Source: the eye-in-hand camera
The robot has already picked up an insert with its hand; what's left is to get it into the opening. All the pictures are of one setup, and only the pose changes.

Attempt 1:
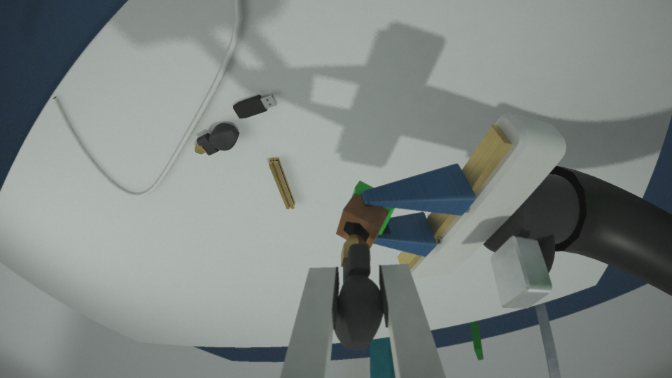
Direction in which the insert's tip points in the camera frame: [0.01, -0.68, 0.73]

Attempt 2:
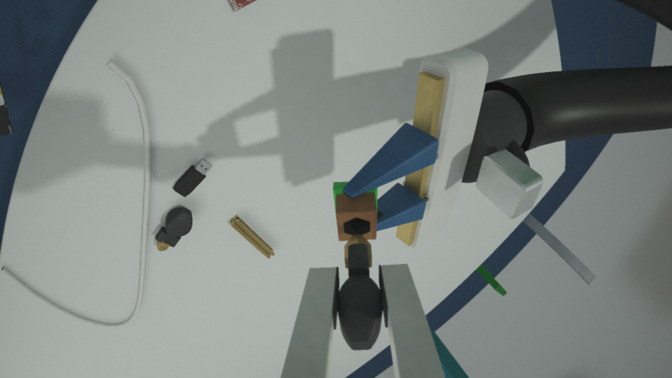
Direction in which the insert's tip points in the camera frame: [0.01, -0.68, 0.73]

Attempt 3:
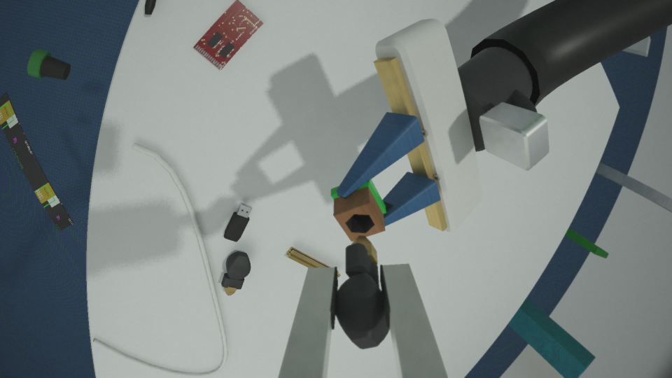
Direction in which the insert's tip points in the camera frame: [0.02, -0.63, 0.78]

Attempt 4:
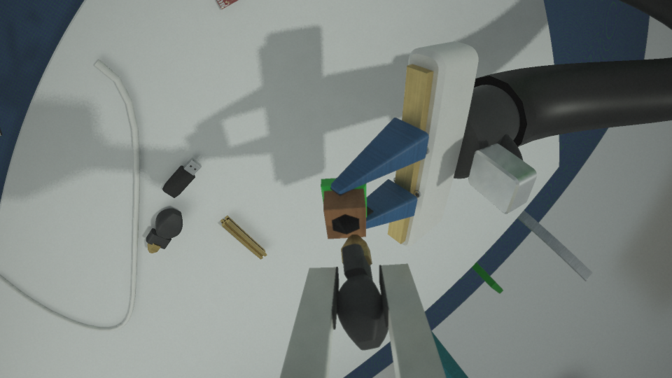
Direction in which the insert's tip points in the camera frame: [-0.07, -0.68, 0.73]

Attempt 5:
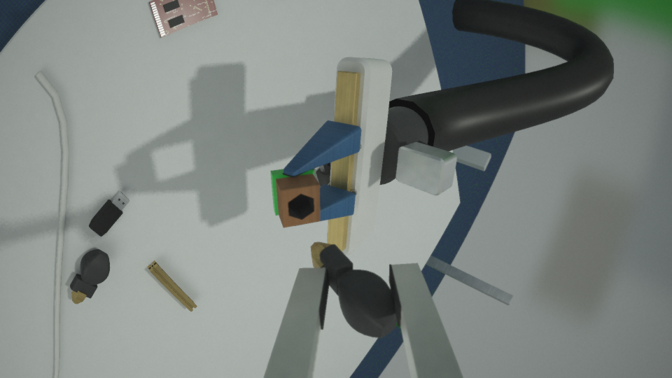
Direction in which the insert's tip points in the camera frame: [-0.57, -0.50, 0.65]

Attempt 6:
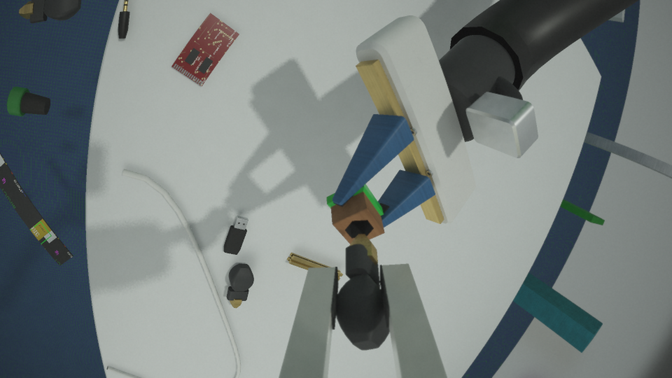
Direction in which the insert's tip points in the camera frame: [0.01, -0.68, 0.73]

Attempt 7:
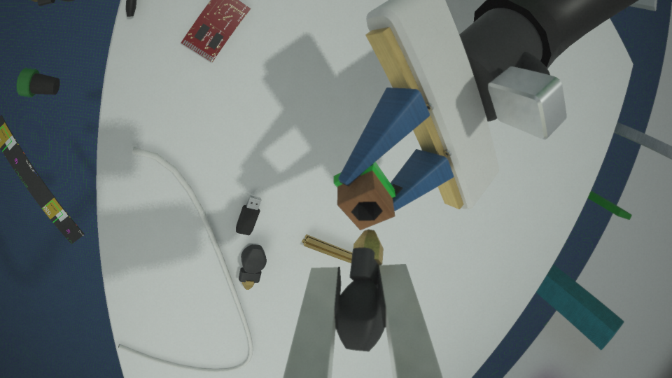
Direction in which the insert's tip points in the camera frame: [0.13, -0.86, 0.50]

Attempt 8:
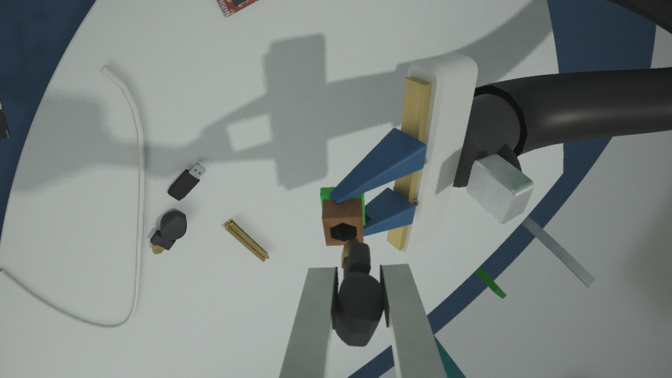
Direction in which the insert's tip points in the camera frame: [0.01, -0.56, 0.83]
